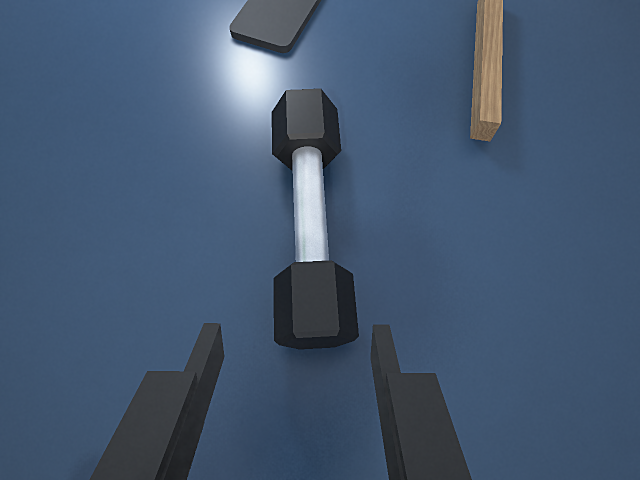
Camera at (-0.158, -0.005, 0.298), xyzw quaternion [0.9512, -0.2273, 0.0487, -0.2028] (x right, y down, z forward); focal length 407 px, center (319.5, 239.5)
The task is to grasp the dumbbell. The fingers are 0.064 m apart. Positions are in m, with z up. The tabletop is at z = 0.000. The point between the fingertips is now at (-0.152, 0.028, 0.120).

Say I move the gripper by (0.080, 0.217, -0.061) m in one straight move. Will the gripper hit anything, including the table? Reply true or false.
false

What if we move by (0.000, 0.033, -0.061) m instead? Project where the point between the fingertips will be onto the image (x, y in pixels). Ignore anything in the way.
(278, 307)

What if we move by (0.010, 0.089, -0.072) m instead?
(258, 234)

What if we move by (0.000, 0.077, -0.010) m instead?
(234, 209)

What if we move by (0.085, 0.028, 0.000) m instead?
(427, 209)

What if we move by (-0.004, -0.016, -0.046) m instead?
(307, 386)

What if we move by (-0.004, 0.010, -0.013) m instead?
(282, 329)

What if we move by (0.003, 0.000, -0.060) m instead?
(306, 356)

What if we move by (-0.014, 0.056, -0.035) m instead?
(234, 270)
